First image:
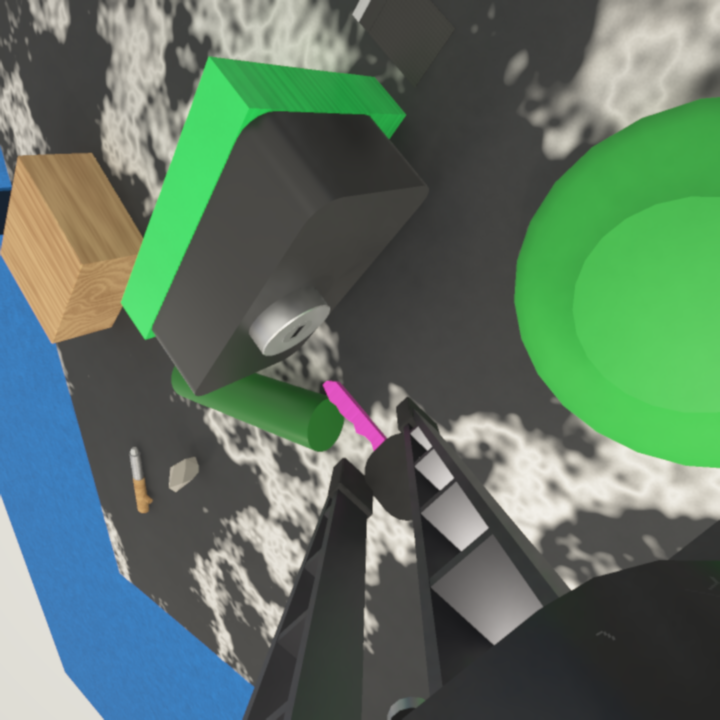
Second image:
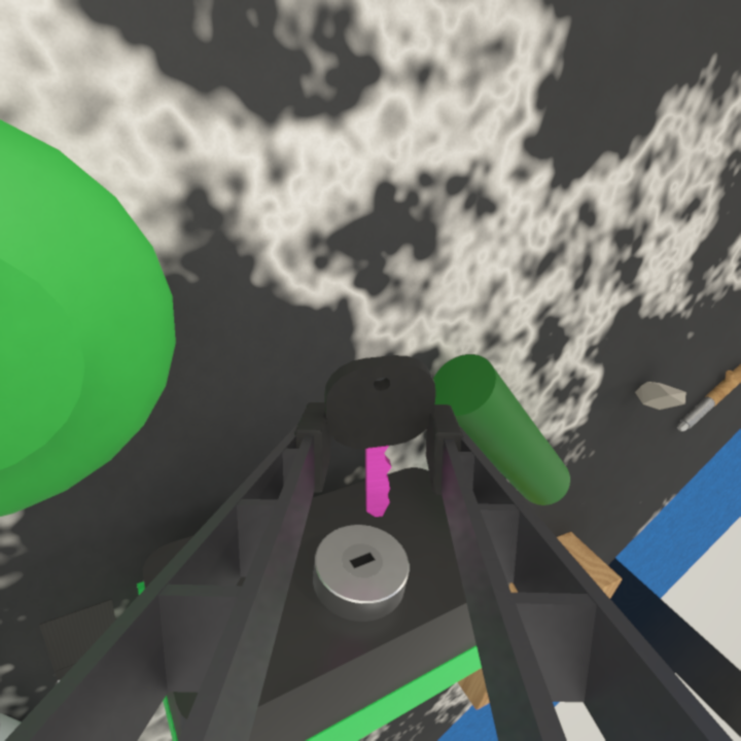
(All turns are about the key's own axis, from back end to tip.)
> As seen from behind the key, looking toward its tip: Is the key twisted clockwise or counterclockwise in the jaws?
Counterclockwise
